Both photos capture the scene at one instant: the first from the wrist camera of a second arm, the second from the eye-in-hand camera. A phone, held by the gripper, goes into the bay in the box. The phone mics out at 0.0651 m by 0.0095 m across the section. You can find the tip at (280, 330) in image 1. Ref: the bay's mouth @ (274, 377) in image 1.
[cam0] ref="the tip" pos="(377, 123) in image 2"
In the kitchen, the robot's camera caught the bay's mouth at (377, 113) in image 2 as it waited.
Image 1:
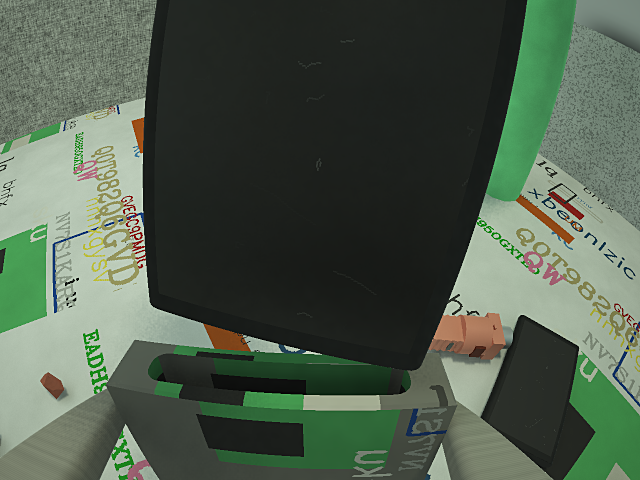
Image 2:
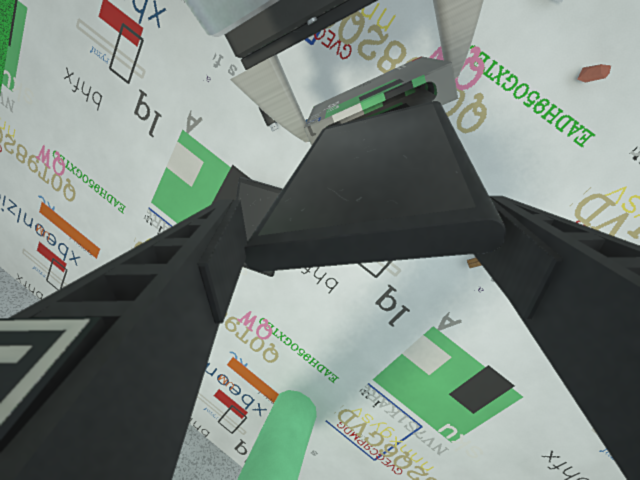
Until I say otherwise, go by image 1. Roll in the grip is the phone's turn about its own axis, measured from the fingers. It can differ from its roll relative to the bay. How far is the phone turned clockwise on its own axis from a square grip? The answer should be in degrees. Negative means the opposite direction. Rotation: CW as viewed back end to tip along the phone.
-16

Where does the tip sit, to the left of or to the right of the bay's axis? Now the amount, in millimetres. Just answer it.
2.3 mm right

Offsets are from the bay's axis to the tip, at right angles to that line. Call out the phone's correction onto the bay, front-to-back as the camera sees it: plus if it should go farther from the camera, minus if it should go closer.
-1.6 mm

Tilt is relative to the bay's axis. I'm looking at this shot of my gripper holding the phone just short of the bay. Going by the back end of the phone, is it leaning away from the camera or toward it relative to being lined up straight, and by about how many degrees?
Toward the camera, 2°

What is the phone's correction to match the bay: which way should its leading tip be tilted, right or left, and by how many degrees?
Right, 8 degrees

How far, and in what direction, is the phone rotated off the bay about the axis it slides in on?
8 degrees clockwise

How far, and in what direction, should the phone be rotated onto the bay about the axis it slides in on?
8 degrees counterclockwise
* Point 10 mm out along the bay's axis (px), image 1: (271, 346)
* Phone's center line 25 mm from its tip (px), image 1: (294, 229)
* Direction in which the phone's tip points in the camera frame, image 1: [-0.16, 0.90, 0.40]
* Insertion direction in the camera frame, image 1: [-0.01, 0.92, 0.40]
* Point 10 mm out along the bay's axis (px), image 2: (379, 117)
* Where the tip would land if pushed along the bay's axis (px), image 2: (375, 118)
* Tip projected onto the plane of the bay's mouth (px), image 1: (283, 371)

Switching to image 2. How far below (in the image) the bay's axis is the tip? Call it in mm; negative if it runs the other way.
2.6
